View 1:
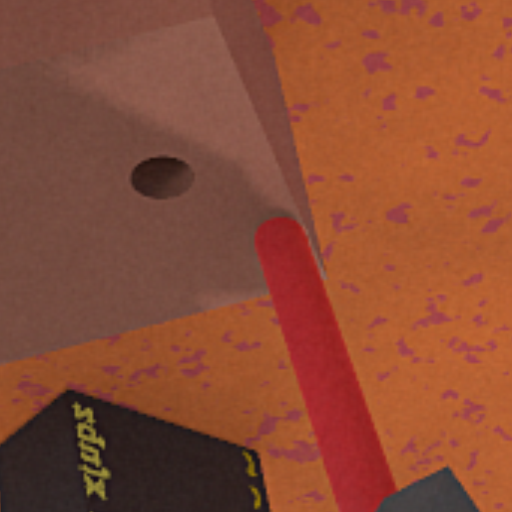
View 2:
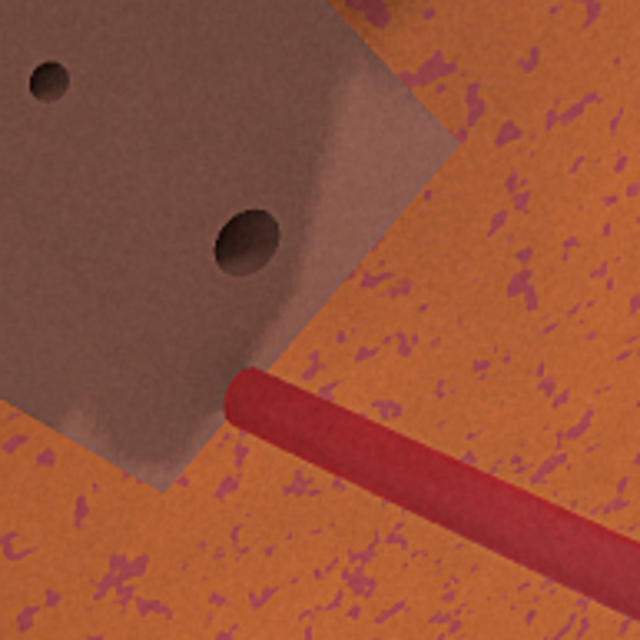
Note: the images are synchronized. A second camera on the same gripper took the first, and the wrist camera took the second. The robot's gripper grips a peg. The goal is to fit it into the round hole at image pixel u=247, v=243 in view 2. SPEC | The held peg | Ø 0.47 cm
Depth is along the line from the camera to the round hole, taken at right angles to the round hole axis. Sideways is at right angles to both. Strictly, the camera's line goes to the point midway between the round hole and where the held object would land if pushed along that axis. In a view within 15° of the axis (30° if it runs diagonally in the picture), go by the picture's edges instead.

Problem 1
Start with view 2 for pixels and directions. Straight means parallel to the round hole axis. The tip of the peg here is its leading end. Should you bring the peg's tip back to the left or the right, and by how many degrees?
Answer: The right, 17.3°
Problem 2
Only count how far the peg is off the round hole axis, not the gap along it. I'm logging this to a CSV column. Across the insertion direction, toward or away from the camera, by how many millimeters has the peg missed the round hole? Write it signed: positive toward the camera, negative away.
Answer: -8.5
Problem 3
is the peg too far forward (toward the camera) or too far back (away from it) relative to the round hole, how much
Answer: too far back, 8.5 mm
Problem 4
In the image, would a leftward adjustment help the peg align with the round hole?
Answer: No
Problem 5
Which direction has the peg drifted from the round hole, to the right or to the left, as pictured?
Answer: It has drifted to the left.
